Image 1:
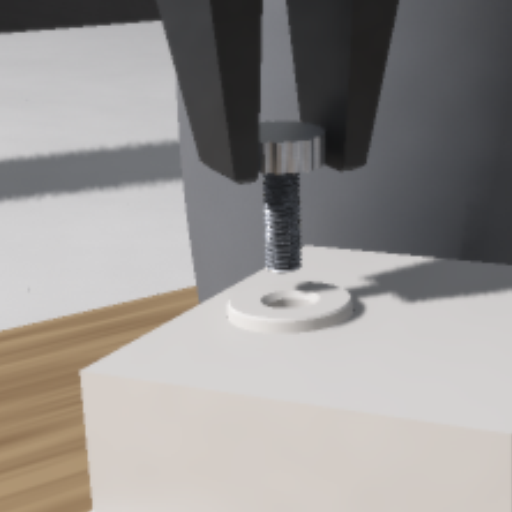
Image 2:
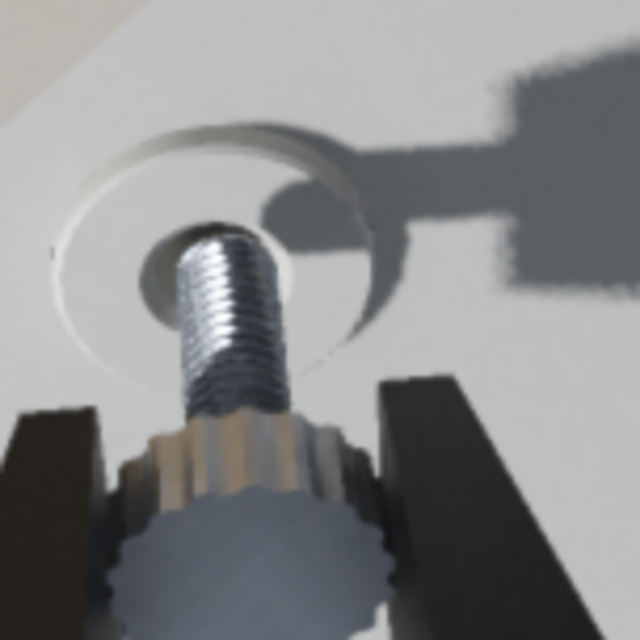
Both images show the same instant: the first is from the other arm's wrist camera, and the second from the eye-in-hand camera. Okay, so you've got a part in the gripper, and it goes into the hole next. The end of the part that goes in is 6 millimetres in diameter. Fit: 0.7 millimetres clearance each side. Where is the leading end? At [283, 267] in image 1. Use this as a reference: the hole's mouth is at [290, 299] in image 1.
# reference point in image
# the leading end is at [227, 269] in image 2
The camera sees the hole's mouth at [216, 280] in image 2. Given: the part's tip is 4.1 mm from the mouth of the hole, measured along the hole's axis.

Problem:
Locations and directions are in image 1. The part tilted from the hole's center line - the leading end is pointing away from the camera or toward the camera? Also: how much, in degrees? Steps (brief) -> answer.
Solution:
Leading end at [283, 267]
20 mm back along its center line: [280, 146]
If it were straight, that would be at [277, 145]
The difference has a component of 1.5 px toward the camera
At about 1.23 px/mm, that's 1.5 / 1.23 = 1.2 mm
Its tail end leans asin(1.2 / 20) = 3° that way, so its leading end points away from the camera
So: Away, 3°

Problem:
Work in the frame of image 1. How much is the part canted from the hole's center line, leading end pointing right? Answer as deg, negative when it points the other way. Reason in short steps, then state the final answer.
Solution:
Leading end at [283, 267]
20 mm back along its center line: [280, 146]
If it were straight, that would be at [277, 145]
The difference has a component of 2.8 px right
At about 6.41 px/mm, that's 2.8 / 6.41 = 0.4 mm
Its tail end leans asin(0.4 / 20) = 1° that way, so its leading end points left
So: -1

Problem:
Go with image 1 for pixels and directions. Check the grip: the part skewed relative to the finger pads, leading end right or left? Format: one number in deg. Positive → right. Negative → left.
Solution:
0

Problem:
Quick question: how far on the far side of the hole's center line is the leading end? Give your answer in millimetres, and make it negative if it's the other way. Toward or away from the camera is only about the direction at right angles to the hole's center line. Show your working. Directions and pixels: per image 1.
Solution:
Image 1: leading end at [283, 267], hole at [290, 299]
Image 2: leading end at [227, 269], hole at [216, 280]
Let g be the gap along the axis, d the offset away from image 1's camera, and s the offset to the right in image 1
s ≈ -0.8 mm
In image 1 it looks 5.2 mm out along the axis: 0.95 g + 0.3 d = 5.2
In image 2 it looks -0.6 mm out along the axis: 0.64 g - 0.72 d + 0.27 s = -0.6
Solving: g = 4.1 mm, d = 4.2 mm
So: 4.2
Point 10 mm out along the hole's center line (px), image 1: [287, 238]
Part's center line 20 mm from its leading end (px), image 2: [248, 545]
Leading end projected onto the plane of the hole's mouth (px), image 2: [223, 225]
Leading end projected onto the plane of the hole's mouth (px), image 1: [284, 291]
